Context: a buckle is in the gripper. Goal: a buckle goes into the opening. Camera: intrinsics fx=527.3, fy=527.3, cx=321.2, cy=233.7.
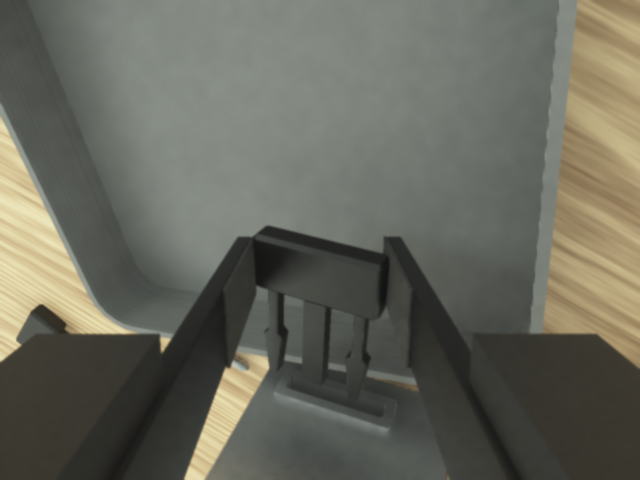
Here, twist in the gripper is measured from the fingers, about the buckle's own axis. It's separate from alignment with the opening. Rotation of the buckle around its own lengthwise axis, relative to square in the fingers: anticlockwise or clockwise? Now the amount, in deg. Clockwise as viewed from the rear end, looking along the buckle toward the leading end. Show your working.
Across its leading end, its midline runs from (271, 364) to (360, 394)
Square in the fingers, that would run from (266, 377) to (363, 380)
So it's rolled about 24° clockwise
Final answer: 24° clockwise
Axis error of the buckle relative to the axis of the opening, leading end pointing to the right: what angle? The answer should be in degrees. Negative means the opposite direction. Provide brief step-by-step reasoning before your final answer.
Leading end at (314, 379)
30 mm back along its center line: (318, 283)
If it were straight, that would be at (313, 293)
The difference has a component of 4.7 px to the right
At about 4.32 px/mm, that's 4.7 / 4.32 = 1.1 mm
Its rear end leans asin(1.1 / 30) = 2° that way, so its leading end points to the left
Final answer: -2
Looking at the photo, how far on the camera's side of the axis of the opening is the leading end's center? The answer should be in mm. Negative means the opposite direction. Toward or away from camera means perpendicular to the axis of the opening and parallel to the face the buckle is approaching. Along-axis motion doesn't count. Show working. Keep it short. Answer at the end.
Leading end at (314, 379), opening at (335, 395)
Gap along the axis ≈ 13.2 mm
Pushed straight in, it lands at (315, 410)
Its miss has a component of 14.5 px nearer to the camera
Scale that way ≈ 3.01 px/mm
Offset = 14.5 / 3.01 = 4.8 mm
Final answer: 4.8
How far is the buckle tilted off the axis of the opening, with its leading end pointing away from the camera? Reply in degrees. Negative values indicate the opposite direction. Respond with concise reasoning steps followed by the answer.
Leading end at (314, 379)
30 mm back along its center line: (318, 283)
If it were straight, that would be at (313, 293)
The difference has a component of 11.1 px further from the camera
At about 2.87 px/mm, that's 11.1 / 2.87 = 3.9 mm
Its rear end leans asin(3.9 / 30) = 7° that way, so its leading end points nearer to the camera
Final answer: -7
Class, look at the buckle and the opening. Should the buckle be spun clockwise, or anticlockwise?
anticlockwise
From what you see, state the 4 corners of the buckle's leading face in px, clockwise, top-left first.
(275, 359), (363, 389), (357, 400), (268, 368)
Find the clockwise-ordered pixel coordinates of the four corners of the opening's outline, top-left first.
(291, 375), (386, 404), (382, 418), (285, 387)
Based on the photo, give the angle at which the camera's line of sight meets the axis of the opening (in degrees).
37
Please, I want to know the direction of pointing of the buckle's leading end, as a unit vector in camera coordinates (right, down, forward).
[-0.04, 0.88, 0.47]
